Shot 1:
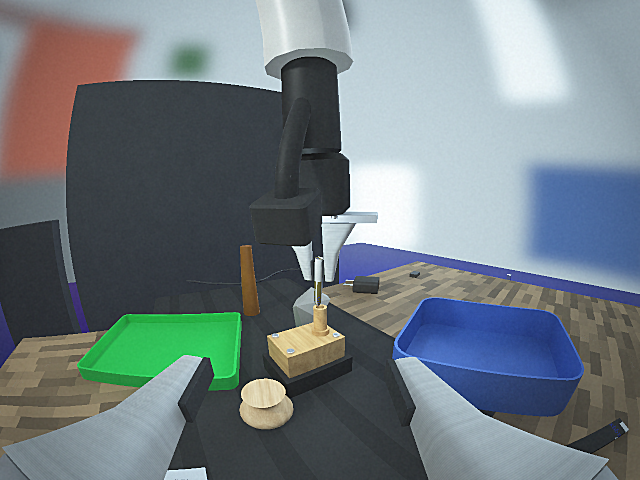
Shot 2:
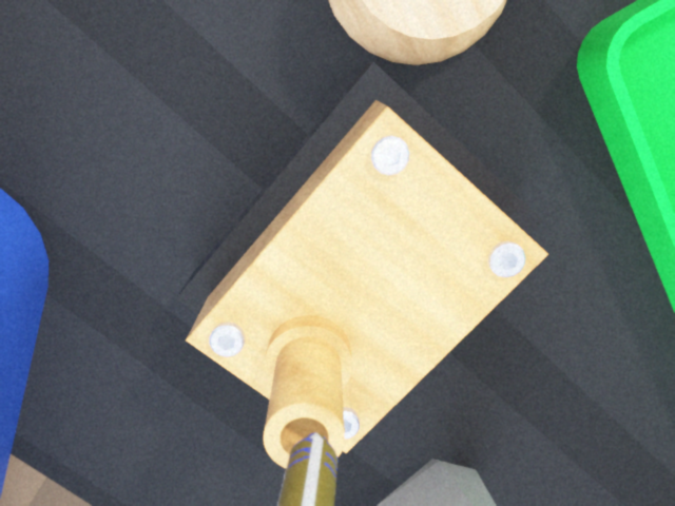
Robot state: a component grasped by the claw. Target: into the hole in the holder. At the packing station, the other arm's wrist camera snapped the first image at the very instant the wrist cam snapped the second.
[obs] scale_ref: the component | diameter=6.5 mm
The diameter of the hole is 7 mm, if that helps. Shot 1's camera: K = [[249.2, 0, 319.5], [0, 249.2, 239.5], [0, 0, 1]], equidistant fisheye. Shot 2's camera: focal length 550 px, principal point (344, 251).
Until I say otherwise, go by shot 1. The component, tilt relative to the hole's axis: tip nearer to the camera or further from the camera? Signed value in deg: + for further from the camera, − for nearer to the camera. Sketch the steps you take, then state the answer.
If it were straight, the component would be seen about 66° from end-on
It's seen about 59° from end-on
Its tail end leans 66 - 59 = 7° nearer to the camera, so its tip points further from the camera
So: +7
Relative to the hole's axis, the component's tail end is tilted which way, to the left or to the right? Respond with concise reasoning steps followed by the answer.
Tip at (317, 304)
30 mm back along its center line: (318, 272)
If it were straight, that would be at (317, 270)
The difference has a component of 1.5 px to the right
At about 1.25 px/mm, that's 1.5 / 1.25 = 1.2 mm
Its tail end leans asin(1.2 / 30) = 2° that way, so its tip points to the left
So: right
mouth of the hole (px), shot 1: (320, 307)
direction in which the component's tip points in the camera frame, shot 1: [-0.02, 0.96, 0.28]
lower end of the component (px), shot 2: (315, 443)
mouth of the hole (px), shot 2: (304, 438)
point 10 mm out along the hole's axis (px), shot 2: (301, 489)
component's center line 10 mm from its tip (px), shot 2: (308, 489)
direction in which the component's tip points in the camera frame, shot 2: [0.04, -0.20, 0.98]
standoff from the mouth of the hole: 2.2 mm
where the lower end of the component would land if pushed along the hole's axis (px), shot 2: (316, 433)
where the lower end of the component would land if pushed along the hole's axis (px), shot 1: (317, 307)
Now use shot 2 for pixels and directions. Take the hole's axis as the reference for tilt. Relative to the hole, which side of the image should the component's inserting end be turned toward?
Left
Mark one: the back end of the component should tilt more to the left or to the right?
right
